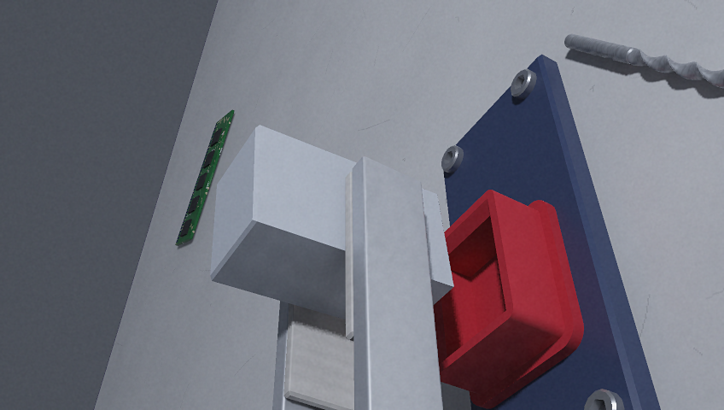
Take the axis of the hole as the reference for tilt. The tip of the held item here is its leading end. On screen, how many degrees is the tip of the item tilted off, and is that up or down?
2°, up

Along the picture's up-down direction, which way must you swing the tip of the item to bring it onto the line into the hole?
Downward

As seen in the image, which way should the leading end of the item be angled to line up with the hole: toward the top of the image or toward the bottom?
bottom

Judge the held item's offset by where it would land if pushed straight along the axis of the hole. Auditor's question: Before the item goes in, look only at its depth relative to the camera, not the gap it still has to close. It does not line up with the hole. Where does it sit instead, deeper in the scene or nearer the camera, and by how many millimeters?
Deeper in the scene, 0.9 mm

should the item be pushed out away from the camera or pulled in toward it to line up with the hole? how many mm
pulled in toward the camera, 0.9 mm

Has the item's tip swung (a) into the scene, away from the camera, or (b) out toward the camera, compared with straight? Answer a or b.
a
